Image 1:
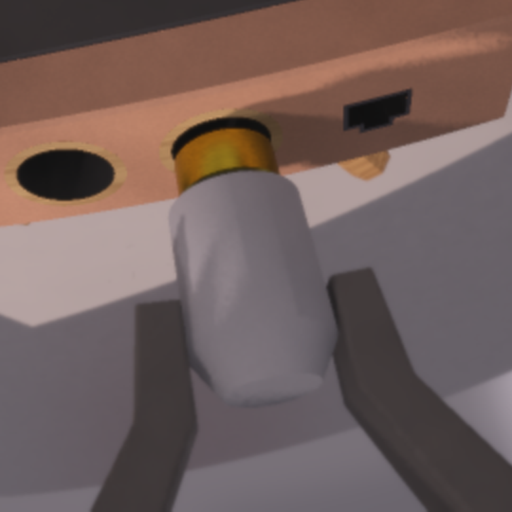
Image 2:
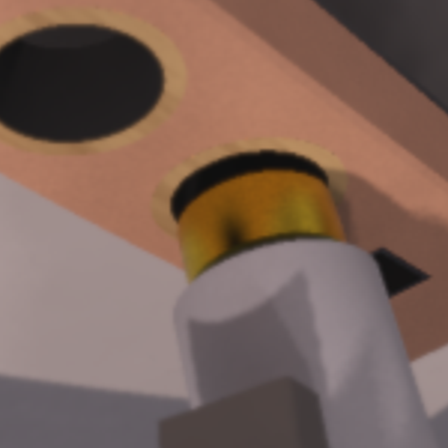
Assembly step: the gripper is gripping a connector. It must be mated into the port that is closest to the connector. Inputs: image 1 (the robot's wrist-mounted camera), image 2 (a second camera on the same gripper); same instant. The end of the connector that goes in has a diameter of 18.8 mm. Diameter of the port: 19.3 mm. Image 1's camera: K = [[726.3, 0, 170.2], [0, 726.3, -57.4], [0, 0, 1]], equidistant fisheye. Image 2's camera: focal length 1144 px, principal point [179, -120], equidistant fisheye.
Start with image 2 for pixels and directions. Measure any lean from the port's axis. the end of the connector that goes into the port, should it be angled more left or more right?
right
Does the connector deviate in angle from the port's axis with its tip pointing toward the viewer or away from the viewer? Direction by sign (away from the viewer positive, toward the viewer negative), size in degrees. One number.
1
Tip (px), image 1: [221, 148]
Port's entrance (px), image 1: [221, 146]
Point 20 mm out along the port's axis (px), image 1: [239, 239]
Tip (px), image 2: [250, 201]
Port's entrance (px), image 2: [249, 197]
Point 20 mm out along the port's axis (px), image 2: [277, 344]
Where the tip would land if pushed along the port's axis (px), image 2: [250, 197]
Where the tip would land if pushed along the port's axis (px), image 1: [221, 146]
